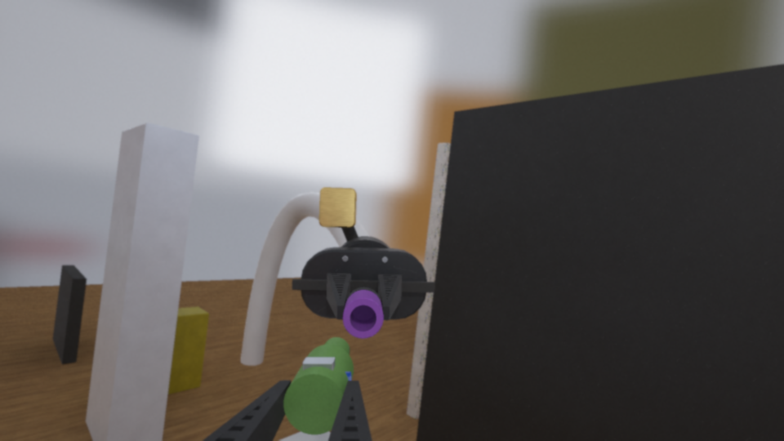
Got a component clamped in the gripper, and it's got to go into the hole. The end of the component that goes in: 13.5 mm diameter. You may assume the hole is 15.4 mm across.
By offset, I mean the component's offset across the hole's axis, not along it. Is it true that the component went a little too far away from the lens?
Yes

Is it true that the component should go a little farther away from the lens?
No

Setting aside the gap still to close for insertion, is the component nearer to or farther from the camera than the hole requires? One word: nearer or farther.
farther

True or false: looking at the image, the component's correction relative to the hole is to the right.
True

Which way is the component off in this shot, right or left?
It's off to the left.

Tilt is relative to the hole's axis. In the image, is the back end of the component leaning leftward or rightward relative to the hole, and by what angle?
Leftward, 4°

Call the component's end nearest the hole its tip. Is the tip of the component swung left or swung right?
It's swung right.

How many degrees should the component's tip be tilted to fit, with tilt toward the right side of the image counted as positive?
-4°
